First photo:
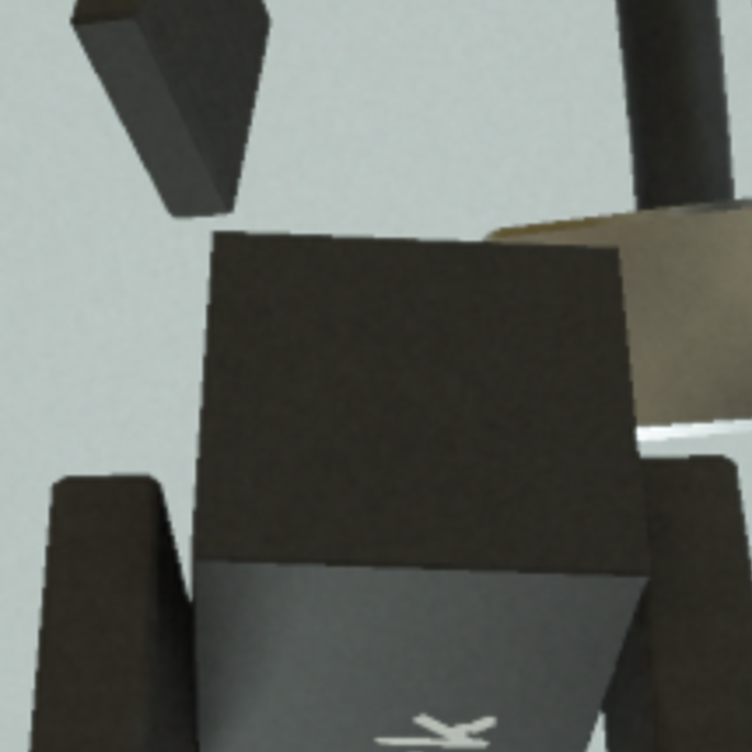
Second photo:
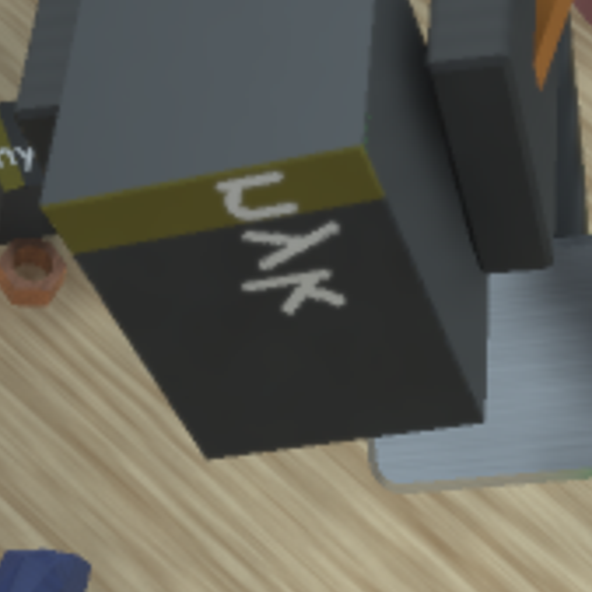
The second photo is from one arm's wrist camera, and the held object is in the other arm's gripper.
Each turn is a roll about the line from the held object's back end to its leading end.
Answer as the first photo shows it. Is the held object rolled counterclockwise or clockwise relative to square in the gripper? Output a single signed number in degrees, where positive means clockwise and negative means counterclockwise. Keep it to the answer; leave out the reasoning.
+5

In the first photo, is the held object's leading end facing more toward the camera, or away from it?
away
